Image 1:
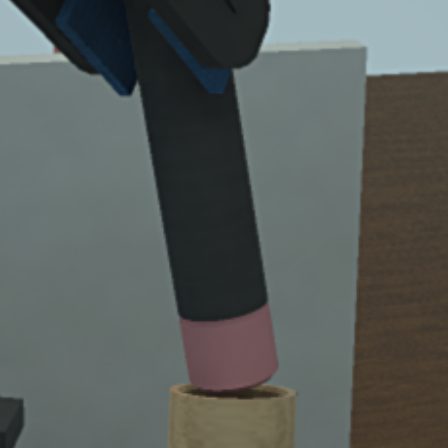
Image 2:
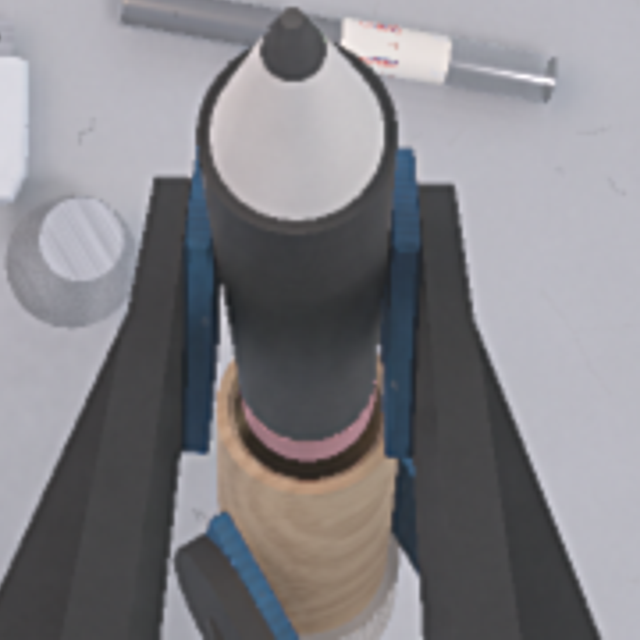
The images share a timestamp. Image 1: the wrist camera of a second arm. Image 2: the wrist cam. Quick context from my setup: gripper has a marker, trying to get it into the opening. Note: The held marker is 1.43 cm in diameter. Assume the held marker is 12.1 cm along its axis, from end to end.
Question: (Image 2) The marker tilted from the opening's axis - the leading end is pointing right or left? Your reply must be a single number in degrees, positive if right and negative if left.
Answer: 0.9
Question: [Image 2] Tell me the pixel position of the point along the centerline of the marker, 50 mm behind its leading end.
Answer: (303, 285)
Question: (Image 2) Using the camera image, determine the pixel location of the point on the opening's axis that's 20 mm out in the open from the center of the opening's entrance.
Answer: (312, 310)
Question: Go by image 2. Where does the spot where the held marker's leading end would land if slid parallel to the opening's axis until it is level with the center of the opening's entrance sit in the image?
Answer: (308, 401)
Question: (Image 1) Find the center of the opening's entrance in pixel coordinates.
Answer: (233, 390)
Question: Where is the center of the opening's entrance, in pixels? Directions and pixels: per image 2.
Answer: (308, 405)
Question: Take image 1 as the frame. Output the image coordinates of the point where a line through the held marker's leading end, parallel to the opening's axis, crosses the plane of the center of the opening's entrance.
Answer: (234, 390)
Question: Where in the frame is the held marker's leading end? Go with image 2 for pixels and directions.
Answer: (308, 392)
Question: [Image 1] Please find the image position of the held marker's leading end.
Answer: (234, 377)
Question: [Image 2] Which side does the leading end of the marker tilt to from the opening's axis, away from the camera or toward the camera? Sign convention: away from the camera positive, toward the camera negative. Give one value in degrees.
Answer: 17.5
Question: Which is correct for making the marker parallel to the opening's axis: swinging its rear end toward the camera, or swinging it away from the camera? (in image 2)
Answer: away
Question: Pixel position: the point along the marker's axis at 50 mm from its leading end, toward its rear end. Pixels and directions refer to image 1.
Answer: (184, 66)
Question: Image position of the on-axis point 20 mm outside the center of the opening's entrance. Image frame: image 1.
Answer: (237, 264)
